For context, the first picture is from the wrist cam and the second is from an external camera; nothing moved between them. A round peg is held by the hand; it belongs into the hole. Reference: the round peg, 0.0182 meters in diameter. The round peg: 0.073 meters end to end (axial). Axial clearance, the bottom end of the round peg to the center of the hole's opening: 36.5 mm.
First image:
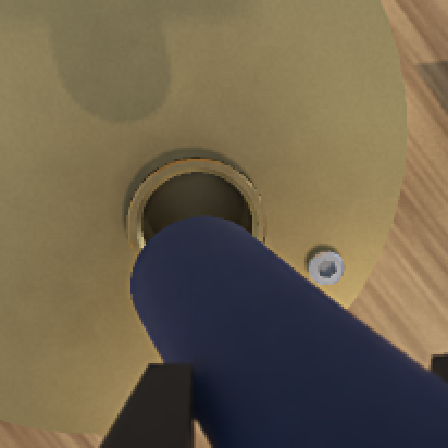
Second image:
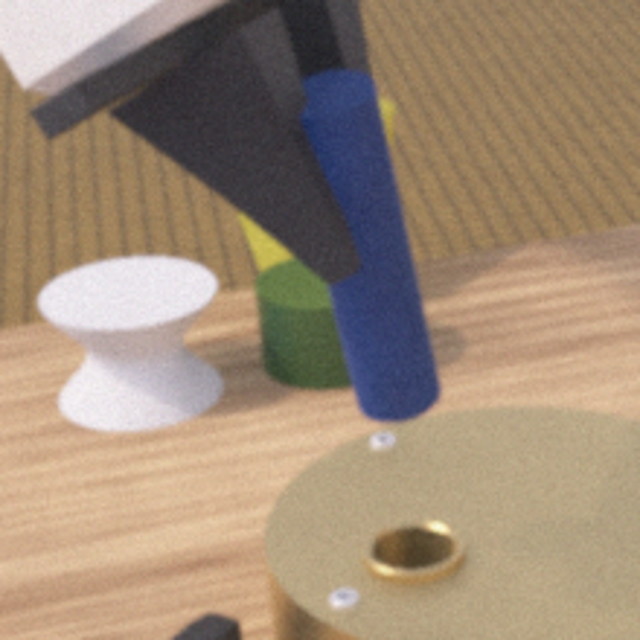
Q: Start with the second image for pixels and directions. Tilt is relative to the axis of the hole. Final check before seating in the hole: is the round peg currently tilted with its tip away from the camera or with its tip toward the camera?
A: It is tilted with its tip 10° away from the camera.

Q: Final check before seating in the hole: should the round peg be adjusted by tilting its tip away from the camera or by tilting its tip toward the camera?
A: It should be adjusted by tilting its tip 10° toward the camera.

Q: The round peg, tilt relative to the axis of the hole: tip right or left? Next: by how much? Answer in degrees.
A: 8° right
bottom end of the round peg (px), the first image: [201, 283]
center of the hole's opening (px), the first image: [197, 226]
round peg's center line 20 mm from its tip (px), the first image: [244, 334]
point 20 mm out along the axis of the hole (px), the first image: [200, 249]
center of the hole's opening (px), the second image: [414, 545]
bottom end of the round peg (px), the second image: [399, 396]
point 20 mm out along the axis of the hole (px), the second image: [409, 466]
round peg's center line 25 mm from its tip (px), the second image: [376, 300]
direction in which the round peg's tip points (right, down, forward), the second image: [0.16, 0.77, 0.62]
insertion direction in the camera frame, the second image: [0.04, 0.87, 0.48]
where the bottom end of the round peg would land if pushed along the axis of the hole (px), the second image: [408, 543]
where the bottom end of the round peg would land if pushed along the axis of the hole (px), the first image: [195, 234]

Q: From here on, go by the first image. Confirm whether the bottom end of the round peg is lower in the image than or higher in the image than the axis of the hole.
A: lower

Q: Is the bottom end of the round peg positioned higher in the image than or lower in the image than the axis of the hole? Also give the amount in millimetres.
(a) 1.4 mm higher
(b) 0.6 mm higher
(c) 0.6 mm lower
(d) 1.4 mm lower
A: d
